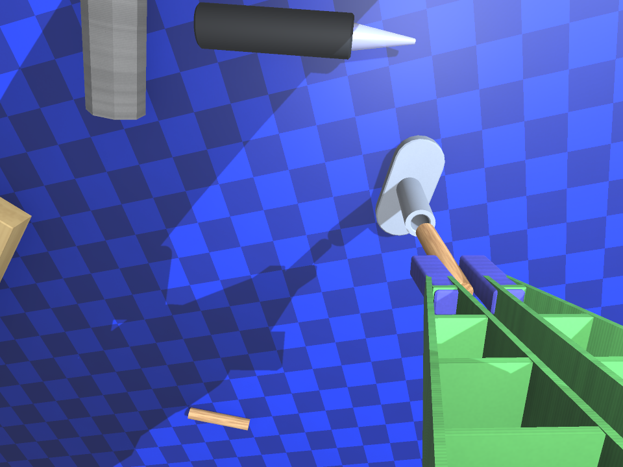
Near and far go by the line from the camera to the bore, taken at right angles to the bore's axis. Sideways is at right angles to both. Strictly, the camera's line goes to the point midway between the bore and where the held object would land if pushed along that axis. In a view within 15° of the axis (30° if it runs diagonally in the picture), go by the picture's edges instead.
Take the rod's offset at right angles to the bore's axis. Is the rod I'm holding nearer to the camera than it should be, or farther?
It's nearer than it should be.

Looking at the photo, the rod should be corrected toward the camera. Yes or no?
No

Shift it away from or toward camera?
Away

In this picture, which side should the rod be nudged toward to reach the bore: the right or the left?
It should be nudged toward the left.

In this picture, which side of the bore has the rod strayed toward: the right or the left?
It has strayed toward the right.

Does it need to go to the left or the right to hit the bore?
left

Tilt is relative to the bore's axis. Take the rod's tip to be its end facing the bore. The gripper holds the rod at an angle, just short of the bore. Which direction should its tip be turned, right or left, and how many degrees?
Right, 6 degrees
